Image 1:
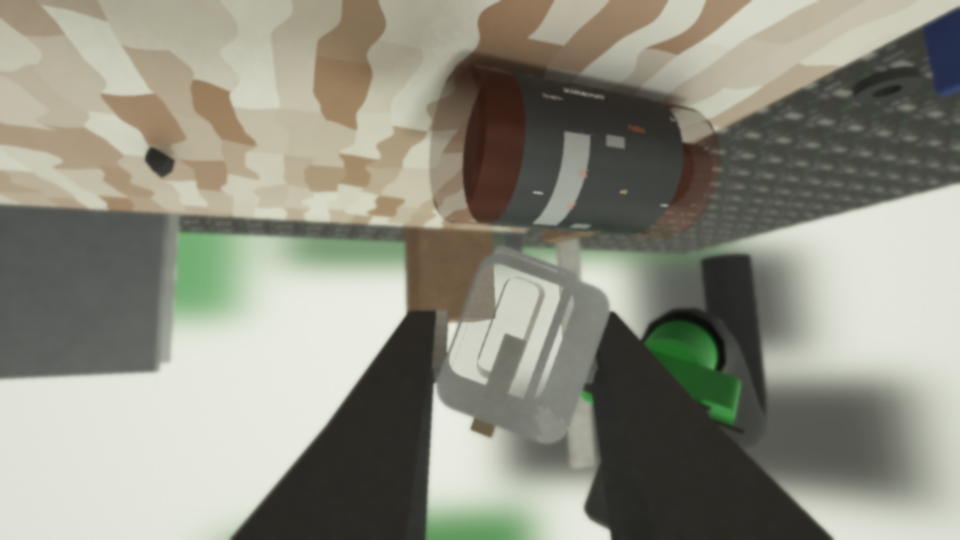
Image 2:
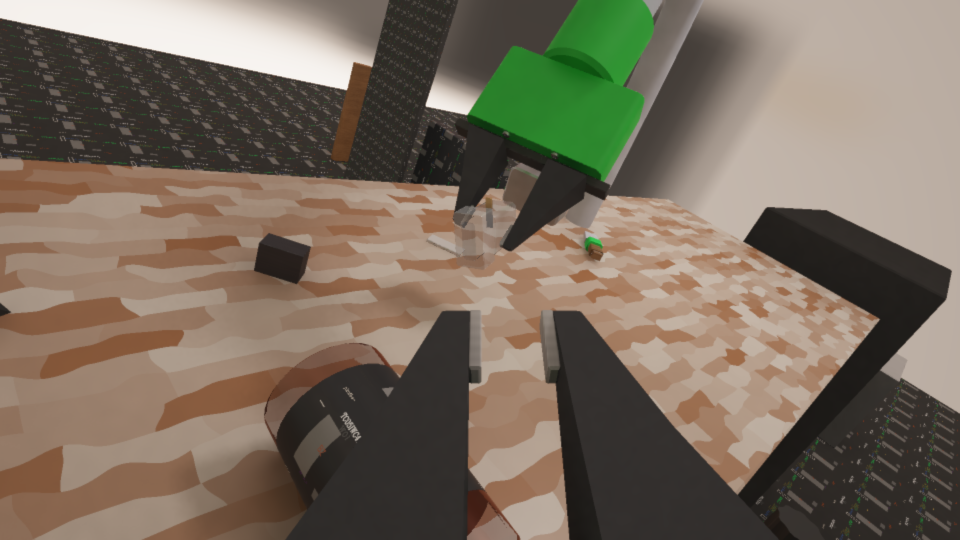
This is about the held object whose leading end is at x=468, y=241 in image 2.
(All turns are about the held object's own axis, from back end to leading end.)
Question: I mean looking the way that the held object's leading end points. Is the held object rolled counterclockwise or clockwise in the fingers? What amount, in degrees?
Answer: Clockwise, 20 deg
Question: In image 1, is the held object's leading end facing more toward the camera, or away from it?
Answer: Away
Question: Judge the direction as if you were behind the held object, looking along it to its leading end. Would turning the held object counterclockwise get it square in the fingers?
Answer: Yes
